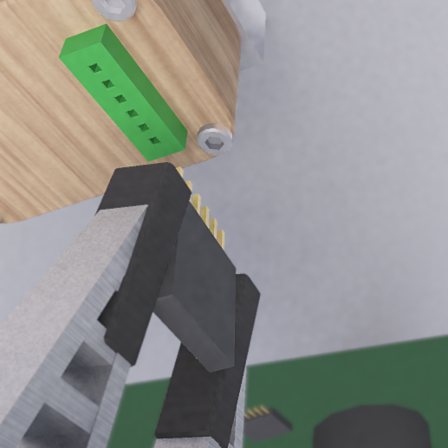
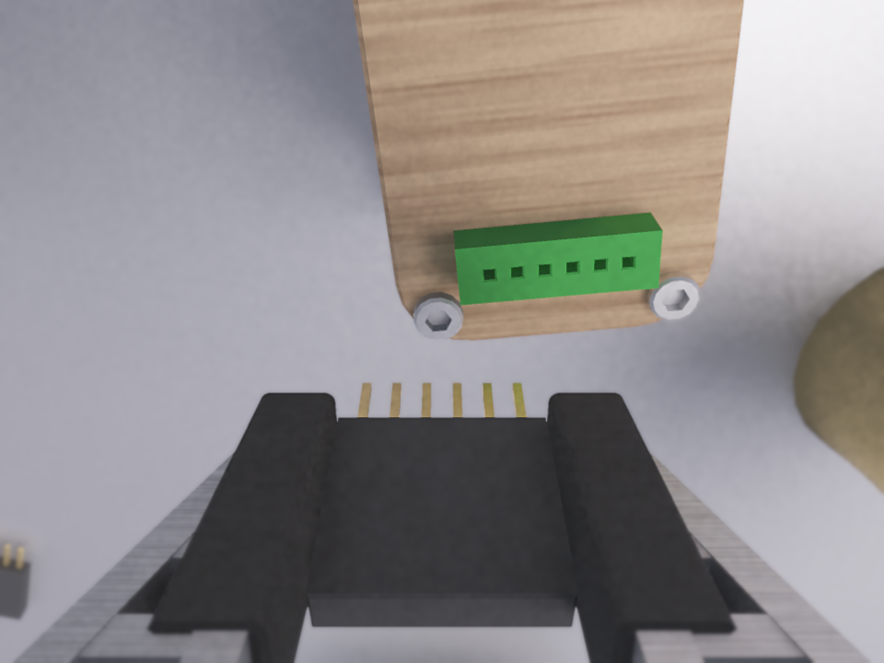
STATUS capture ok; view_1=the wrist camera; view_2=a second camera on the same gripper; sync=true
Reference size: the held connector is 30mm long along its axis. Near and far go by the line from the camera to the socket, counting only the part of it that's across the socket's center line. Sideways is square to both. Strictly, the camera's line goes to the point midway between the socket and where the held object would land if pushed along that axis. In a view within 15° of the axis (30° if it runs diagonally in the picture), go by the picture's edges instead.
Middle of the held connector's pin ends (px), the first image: (201, 202)
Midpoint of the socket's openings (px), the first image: (126, 107)
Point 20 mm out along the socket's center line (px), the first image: (107, 183)
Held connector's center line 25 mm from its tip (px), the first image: (193, 312)
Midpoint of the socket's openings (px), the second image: (558, 269)
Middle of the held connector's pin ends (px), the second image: (441, 386)
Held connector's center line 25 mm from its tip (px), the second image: (441, 563)
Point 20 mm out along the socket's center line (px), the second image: (587, 358)
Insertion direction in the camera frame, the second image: [-0.01, -0.53, 0.85]
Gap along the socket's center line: 13.1 mm
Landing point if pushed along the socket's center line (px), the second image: (441, 326)
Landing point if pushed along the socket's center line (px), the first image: (206, 155)
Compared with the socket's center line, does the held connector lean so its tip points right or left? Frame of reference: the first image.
Left
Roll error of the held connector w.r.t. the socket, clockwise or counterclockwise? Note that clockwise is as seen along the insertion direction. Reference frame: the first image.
Clockwise
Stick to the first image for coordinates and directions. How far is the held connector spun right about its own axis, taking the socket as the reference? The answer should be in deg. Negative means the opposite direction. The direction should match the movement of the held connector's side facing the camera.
+5
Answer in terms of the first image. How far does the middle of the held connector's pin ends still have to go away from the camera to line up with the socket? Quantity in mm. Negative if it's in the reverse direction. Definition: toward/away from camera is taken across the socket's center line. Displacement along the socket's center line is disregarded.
-7.5
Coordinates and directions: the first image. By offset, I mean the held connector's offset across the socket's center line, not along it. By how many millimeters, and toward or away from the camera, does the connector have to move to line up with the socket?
7.5 mm toward the camera.
